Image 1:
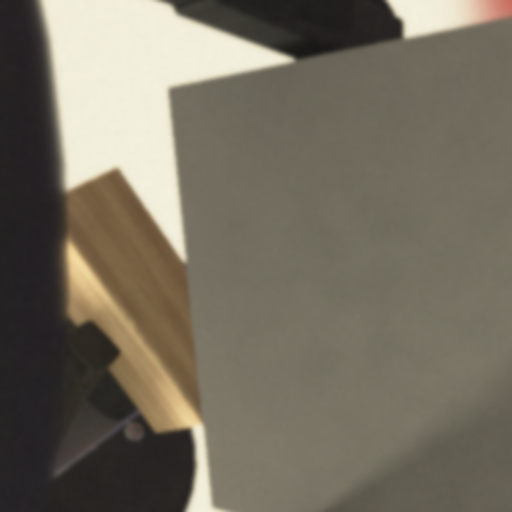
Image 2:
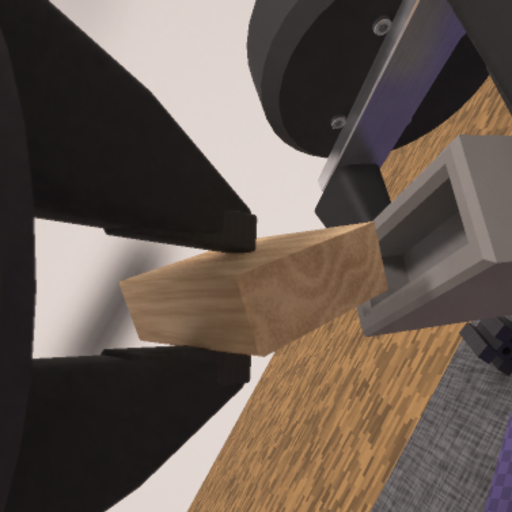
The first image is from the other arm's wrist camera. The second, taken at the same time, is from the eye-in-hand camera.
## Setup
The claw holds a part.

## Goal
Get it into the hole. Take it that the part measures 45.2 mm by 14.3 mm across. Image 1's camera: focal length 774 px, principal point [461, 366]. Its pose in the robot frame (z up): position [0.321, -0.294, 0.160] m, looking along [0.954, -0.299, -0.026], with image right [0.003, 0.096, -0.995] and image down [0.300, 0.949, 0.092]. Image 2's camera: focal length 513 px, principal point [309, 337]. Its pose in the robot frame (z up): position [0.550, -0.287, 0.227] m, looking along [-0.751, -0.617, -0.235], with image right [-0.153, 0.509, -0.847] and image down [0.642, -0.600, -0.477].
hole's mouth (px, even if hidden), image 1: [258, 299]
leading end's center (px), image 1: [161, 296]
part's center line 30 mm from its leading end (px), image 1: [126, 323]
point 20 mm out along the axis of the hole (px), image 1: [178, 296]
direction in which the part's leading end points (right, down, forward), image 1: [0.56, -0.11, -0.82]
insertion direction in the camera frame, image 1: [0.83, 0.07, -0.56]
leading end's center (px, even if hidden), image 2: [307, 261]
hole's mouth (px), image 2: [398, 252]
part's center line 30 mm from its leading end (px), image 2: [203, 304]
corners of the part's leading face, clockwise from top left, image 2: [243, 241], [374, 223], [387, 286], [257, 289]
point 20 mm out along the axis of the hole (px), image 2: [327, 258]
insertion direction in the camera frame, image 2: [0.92, -0.13, 0.37]
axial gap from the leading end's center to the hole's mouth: 25.3 mm
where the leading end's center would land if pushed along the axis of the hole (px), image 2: [398, 253]
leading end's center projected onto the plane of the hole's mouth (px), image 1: [259, 299]
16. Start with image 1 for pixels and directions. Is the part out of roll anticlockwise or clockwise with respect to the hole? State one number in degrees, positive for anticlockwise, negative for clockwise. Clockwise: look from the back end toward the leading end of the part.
-23.0
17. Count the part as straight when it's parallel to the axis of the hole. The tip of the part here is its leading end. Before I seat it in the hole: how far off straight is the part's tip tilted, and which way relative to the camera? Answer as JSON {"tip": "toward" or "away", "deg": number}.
{"tip": "toward", "deg": 21.5}
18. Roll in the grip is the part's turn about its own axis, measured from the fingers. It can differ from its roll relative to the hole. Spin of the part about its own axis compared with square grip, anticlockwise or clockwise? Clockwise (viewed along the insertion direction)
anticlockwise
